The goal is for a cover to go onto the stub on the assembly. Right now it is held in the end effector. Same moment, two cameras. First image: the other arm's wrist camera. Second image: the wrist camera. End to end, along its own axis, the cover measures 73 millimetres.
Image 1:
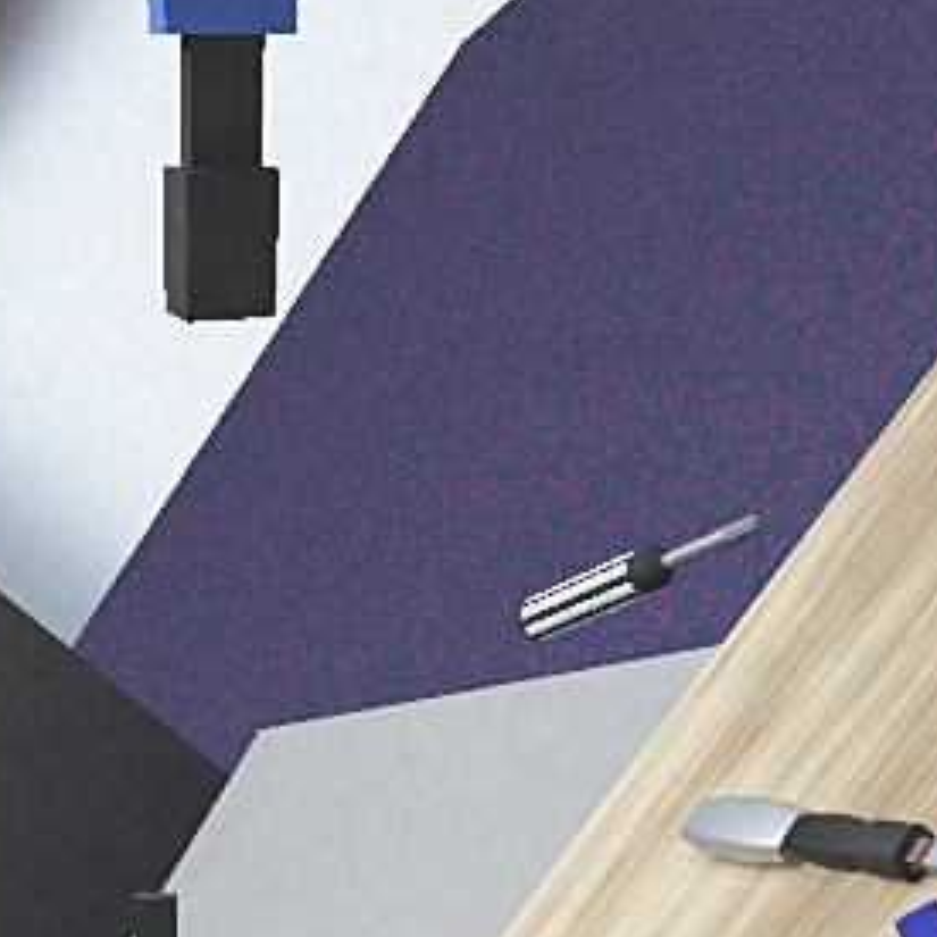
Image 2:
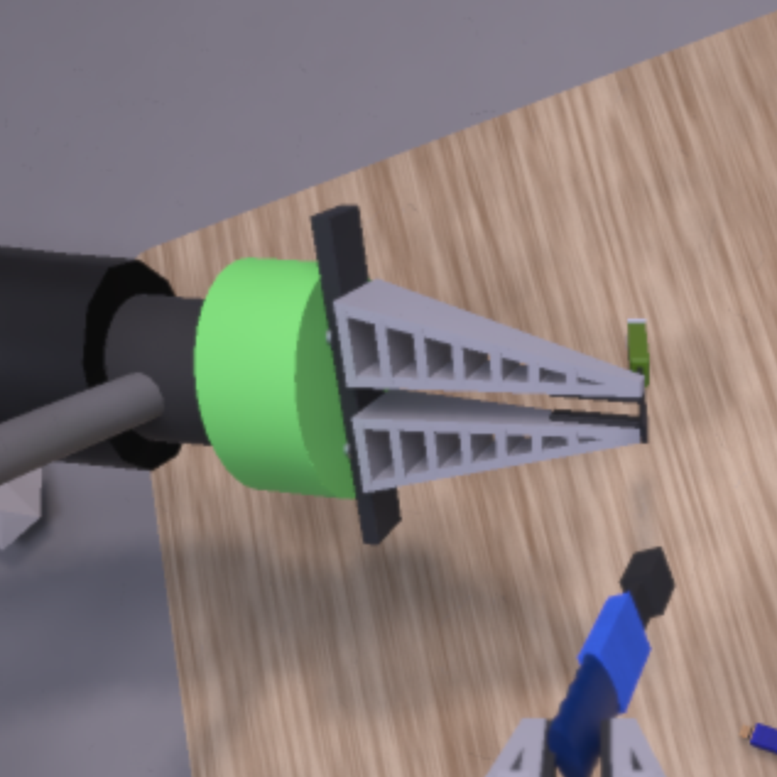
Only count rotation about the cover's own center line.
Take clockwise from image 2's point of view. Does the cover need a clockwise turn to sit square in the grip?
yes
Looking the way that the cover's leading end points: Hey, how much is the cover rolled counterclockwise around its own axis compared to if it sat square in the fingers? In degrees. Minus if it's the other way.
21.0
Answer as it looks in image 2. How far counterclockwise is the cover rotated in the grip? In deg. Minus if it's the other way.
21.0
